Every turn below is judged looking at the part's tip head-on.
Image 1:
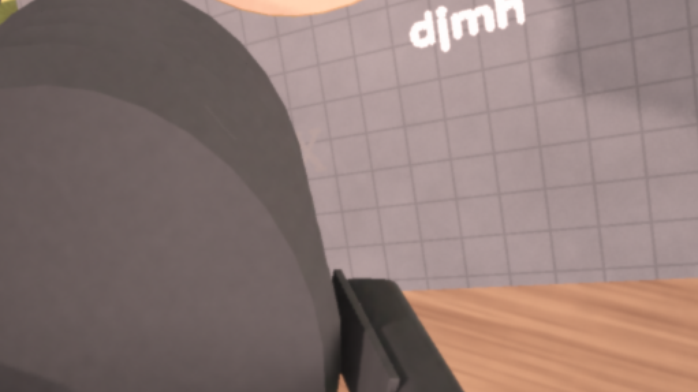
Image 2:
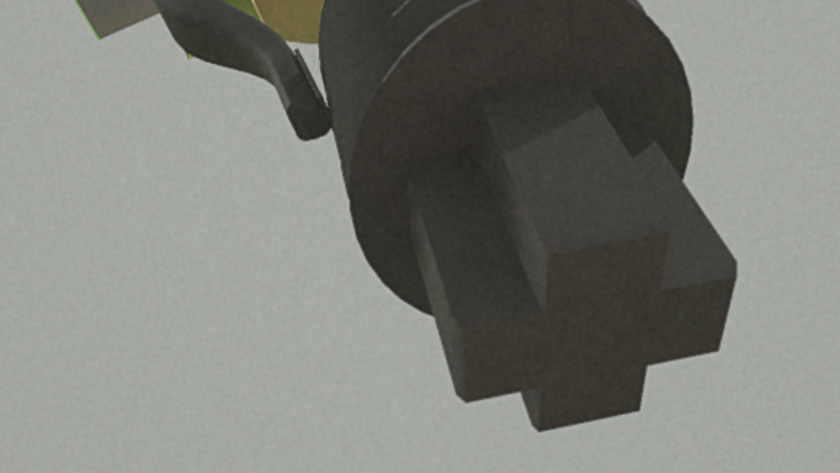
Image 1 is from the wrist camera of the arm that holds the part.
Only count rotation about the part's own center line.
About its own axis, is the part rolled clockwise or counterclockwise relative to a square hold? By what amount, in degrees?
Clockwise, 13°

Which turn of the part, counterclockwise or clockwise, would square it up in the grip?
Counterclockwise
